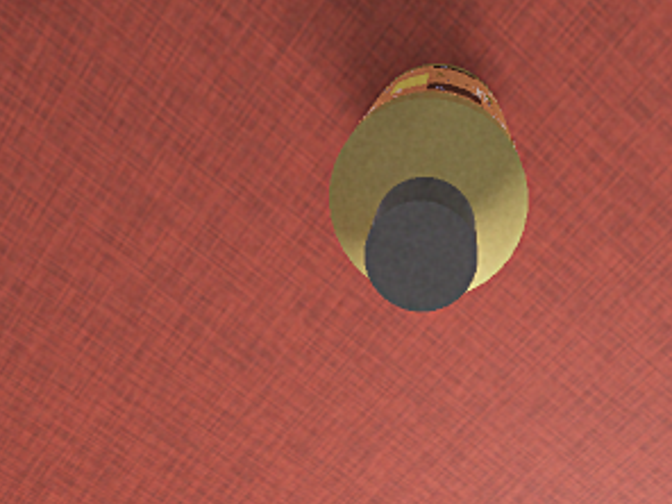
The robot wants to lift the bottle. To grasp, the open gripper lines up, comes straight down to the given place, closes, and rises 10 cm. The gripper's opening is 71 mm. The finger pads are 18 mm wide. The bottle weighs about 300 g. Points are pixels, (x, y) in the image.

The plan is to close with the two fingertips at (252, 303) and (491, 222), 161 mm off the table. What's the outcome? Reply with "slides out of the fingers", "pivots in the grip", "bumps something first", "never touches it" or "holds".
holds
